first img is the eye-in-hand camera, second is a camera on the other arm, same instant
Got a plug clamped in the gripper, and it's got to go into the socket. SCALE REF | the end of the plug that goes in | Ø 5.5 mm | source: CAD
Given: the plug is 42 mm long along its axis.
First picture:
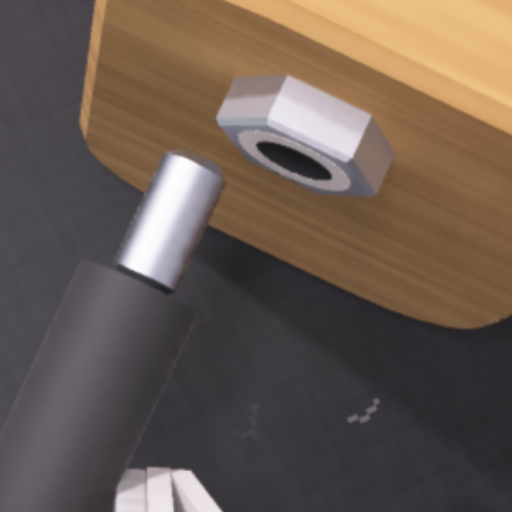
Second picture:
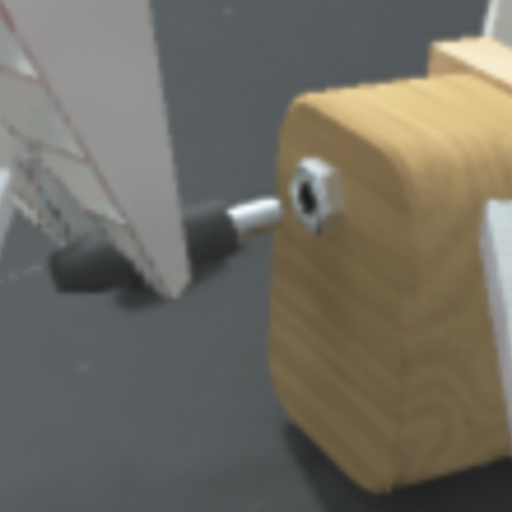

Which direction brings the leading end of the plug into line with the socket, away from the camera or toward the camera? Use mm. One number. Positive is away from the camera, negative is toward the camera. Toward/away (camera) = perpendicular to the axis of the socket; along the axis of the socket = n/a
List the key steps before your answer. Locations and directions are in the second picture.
The second picture: tip at [279, 213], socket at [307, 199]
The first picture: tip at [199, 159], socket at [294, 161]
Let g be the gap along the axis, d the offset away from the second picture's camera, and s the offset downward in the second picture
s ≈ 1.5 mm
In the second picture it looks 5.4 mm out along the axis: 0.88 g + 0.48 d = 5.4
In the first picture it looks -6.8 mm across the axis (right is positive): -0.92 d + 0.4 s = -6.8
Solving: g = 1.7 mm, d = 8.0 mm
Answer: -8.0

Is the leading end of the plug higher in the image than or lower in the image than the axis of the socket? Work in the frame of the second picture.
lower

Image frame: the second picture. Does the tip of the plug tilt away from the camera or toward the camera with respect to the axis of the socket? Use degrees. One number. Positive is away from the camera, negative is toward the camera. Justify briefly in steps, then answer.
Tip at [279, 213]
30 mm back along its center line: [123, 255]
If it were straight, that would be at [122, 241]
The difference has a component of 2.5 px away from the camera
At about 2.17 px/mm, that's 2.5 / 2.17 = 1.2 mm
Its back end leans asin(1.2 / 30) = 2° that way, so its tip points toward the camera
Answer: -2

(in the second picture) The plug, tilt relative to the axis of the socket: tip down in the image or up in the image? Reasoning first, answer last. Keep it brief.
Tip at [279, 213]
30 mm back along its center line: [123, 255]
If it were straight, that would be at [122, 241]
The difference has a component of 14.2 px down in the image
At about 5.96 px/mm, that's 14.2 / 5.96 = 2.4 mm
Its back end leans asin(2.4 / 30) = 5° that way, so its tip points up in the image
Answer: up

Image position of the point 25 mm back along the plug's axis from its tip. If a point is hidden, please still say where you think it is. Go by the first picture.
[64, 448]

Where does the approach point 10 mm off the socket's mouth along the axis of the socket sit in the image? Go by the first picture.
[238, 280]

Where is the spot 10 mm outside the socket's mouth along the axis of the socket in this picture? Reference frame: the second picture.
[256, 208]

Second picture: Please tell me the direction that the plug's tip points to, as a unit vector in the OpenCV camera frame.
[0.87, -0.23, 0.44]

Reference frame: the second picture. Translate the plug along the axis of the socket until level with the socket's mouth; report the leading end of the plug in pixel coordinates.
[287, 211]

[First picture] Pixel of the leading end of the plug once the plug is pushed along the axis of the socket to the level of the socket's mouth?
[208, 140]

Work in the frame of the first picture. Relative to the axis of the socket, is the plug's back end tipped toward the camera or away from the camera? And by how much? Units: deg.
away, 5 deg

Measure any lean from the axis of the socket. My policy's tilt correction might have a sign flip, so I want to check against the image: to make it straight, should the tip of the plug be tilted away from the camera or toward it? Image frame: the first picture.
The tip should be tilted away from the camera.
